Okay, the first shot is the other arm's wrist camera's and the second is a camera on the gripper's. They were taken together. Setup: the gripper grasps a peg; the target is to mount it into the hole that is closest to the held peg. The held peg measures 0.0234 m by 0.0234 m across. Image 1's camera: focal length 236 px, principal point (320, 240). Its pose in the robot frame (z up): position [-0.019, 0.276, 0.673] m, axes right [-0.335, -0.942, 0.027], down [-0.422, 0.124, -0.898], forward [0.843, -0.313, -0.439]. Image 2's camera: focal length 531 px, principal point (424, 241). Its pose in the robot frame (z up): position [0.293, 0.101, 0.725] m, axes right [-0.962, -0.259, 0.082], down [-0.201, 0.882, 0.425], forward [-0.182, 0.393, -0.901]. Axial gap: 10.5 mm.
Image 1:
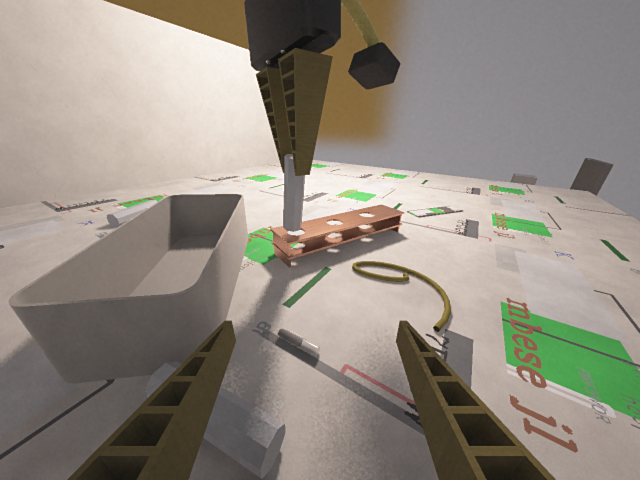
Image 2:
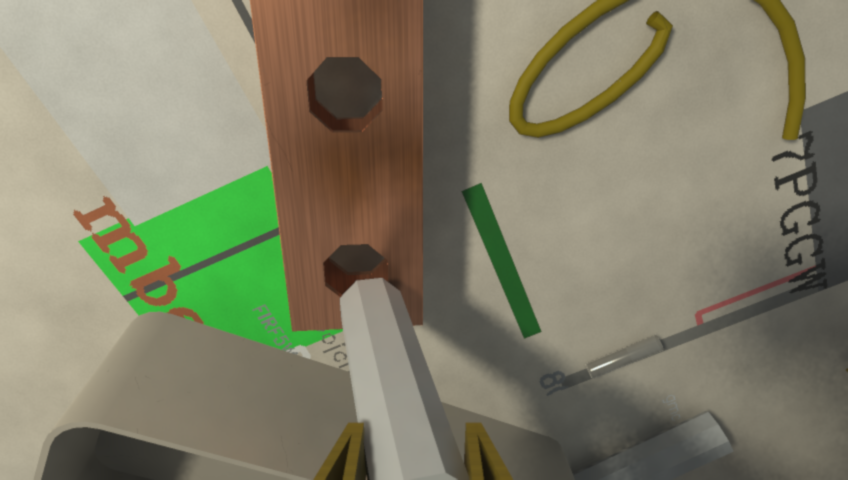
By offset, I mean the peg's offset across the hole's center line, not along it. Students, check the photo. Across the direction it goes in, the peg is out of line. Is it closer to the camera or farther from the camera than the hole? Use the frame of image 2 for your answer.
Farther

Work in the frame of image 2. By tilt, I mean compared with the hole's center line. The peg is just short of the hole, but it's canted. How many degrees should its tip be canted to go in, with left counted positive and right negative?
-8°
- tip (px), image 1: (292, 227)
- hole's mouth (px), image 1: (296, 231)
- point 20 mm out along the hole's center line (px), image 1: (295, 218)
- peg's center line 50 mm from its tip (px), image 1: (294, 192)
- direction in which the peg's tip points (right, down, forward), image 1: [-0.11, 0.83, 0.54]
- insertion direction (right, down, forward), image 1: [-0.03, 0.90, 0.44]
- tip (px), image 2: (370, 305)
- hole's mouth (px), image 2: (356, 273)
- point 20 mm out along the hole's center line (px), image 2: (354, 299)
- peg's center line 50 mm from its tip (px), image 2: (393, 390)
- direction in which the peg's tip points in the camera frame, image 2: [-0.23, -0.42, 0.88]
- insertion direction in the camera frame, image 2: [-0.08, -0.43, 0.90]
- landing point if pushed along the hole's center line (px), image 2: (371, 291)
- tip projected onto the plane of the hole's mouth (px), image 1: (292, 234)

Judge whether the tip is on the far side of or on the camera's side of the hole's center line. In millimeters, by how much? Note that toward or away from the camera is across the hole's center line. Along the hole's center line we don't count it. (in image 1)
camera's side, 9.1 mm

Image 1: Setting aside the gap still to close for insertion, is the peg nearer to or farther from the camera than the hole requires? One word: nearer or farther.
nearer
